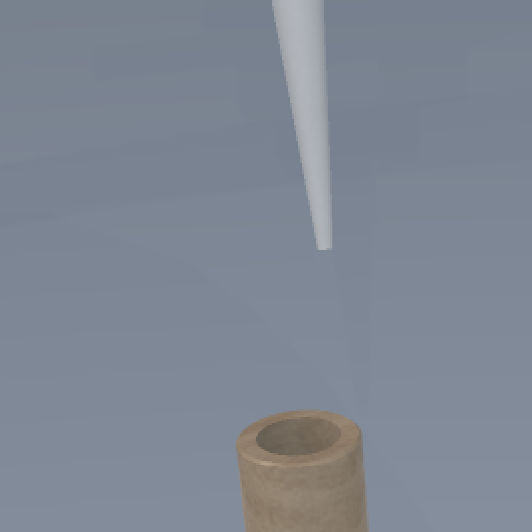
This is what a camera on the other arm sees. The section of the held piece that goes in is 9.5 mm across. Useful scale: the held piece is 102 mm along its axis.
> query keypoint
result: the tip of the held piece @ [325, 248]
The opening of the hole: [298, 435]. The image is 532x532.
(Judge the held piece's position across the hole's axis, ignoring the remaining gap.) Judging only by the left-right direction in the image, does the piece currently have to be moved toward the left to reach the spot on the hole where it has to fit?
Yes
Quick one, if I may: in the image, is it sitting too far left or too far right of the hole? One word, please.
right
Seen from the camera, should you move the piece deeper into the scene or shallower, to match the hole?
Deeper
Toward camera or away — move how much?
7.5 mm away from the camera.
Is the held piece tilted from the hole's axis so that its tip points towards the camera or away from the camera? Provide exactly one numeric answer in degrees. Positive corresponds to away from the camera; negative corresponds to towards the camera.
-11
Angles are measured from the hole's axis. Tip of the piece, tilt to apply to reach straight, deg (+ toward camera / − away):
-11°
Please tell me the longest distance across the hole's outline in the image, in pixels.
86
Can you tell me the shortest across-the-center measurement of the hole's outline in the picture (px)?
37
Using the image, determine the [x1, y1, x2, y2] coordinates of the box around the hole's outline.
[256, 417, 341, 455]
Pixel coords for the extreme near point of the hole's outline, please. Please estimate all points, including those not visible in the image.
[300, 454]
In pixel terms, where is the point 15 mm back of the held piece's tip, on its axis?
[310, 119]
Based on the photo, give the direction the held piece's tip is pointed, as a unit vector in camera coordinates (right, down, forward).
[0.11, 0.95, 0.31]
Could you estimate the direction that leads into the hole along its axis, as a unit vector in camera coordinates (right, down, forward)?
[0.08, 0.87, 0.49]
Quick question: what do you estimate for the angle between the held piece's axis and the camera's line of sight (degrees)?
81
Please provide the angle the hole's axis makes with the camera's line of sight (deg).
64
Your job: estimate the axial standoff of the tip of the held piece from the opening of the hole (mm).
27.8
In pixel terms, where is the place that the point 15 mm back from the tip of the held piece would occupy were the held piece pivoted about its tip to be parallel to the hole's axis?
[315, 124]
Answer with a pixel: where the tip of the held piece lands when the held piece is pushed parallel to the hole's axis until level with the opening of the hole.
[341, 458]
